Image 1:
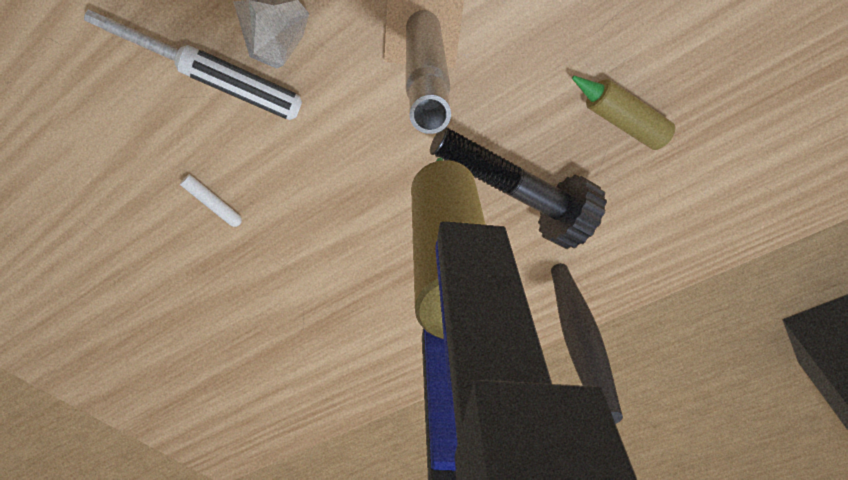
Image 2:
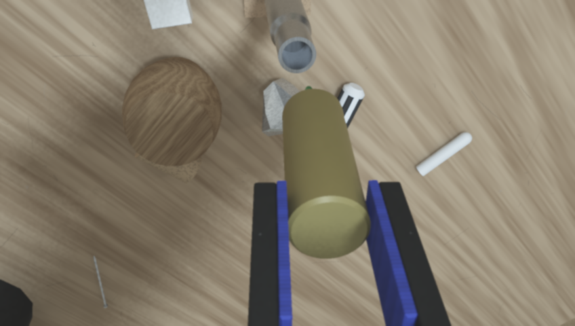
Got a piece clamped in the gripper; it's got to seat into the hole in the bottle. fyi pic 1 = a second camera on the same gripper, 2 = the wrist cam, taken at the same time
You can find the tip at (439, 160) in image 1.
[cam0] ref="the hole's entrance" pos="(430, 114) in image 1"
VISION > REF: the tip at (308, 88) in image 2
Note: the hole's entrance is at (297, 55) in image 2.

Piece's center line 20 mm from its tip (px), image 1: (443, 189)
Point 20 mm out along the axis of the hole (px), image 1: (432, 138)
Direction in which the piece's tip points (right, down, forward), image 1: [-0.03, -0.57, 0.82]
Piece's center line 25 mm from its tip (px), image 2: (313, 123)
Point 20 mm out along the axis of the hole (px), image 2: (302, 75)
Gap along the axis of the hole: 35.5 mm
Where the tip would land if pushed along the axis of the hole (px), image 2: (298, 51)
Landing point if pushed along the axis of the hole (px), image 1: (435, 115)
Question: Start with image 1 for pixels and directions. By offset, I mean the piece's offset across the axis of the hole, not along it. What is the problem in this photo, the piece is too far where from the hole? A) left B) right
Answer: B
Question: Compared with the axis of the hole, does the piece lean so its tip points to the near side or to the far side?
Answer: Far side
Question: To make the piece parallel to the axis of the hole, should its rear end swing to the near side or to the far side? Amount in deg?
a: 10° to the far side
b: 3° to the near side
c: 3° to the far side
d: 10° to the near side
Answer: c
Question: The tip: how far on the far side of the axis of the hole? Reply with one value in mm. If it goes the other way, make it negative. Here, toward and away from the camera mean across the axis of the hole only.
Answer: 0.7
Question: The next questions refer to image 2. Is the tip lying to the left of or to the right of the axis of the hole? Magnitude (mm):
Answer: 0.8 mm right
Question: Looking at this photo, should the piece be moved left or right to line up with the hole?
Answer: It should be moved left.
